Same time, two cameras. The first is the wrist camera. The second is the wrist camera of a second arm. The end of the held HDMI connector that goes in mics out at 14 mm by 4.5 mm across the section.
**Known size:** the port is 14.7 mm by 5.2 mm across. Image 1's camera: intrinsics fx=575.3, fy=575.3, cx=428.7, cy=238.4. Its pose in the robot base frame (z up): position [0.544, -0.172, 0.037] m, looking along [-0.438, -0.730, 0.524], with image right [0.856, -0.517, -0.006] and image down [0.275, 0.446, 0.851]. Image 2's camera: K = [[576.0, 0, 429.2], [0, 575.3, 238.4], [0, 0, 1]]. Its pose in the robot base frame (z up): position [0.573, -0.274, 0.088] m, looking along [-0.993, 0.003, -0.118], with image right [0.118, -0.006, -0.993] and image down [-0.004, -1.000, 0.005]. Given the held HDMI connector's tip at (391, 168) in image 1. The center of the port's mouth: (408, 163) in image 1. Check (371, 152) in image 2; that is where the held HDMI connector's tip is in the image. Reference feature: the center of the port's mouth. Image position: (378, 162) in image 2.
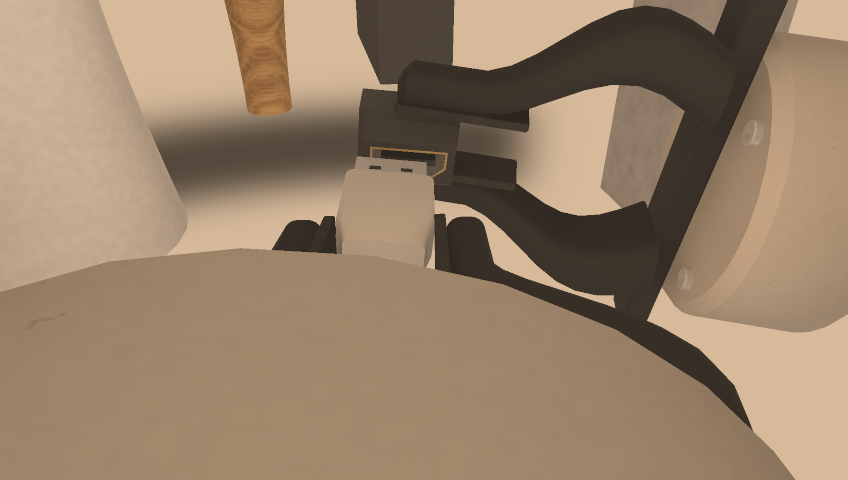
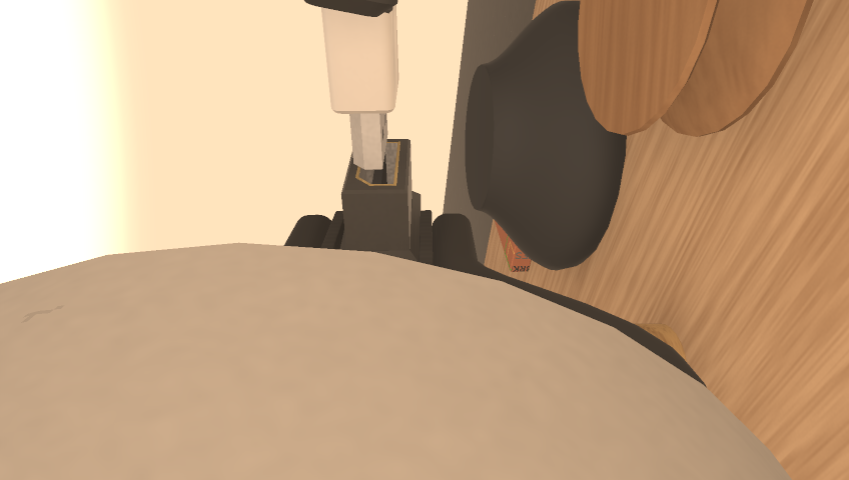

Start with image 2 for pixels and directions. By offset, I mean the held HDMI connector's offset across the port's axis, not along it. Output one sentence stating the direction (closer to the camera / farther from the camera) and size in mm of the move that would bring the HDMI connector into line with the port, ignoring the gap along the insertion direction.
Move it 3 mm closer to the camera.
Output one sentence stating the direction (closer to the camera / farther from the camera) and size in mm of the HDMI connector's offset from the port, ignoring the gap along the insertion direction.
The HDMI connector is 3 mm farther from the camera.
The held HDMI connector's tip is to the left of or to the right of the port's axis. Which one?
Left
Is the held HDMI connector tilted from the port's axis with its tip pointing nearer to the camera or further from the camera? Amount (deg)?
1° nearer
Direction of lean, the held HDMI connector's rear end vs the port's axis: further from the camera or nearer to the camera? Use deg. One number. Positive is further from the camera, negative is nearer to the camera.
1
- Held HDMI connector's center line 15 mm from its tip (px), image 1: (387, 208)
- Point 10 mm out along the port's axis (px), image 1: (407, 188)
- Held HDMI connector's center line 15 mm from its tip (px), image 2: (364, 55)
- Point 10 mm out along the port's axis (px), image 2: (374, 98)
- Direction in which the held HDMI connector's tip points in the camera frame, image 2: [0.01, 0.85, 0.53]
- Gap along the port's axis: 0 mm
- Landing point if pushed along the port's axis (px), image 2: (371, 153)
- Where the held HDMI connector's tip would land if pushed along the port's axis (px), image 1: (391, 168)
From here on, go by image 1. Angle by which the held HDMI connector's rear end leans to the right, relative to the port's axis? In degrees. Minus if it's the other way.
-1
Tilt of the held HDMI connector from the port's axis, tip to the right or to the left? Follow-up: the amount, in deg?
1° right
